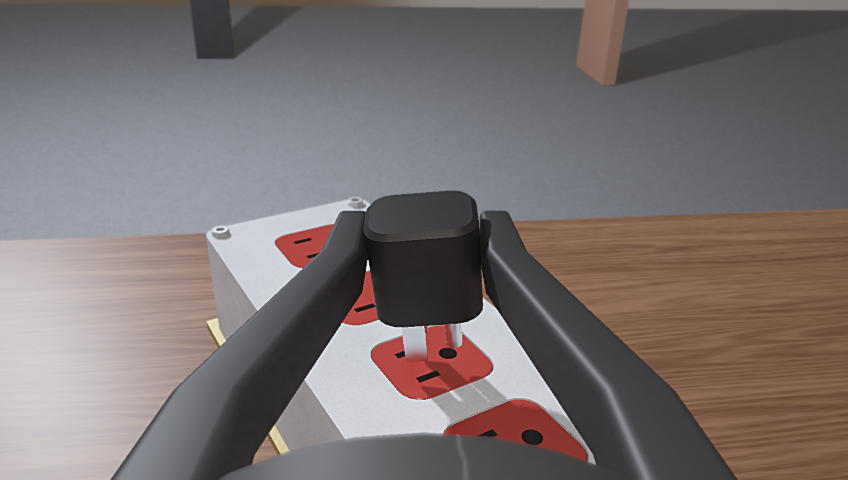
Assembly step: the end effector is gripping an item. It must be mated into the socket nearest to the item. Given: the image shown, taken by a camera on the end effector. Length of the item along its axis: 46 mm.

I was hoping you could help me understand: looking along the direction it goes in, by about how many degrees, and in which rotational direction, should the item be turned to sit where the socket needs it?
31° counterclockwise
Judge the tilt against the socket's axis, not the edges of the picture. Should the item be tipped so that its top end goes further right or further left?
right
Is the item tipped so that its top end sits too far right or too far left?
left
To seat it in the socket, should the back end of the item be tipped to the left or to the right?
right
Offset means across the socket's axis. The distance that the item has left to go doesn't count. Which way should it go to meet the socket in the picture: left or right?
Left
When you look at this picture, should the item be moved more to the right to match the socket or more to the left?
left
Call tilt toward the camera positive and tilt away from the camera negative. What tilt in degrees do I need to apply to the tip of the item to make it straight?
+5°
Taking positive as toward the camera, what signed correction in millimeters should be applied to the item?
-1.0 mm
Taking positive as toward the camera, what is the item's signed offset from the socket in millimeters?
+1.0 mm
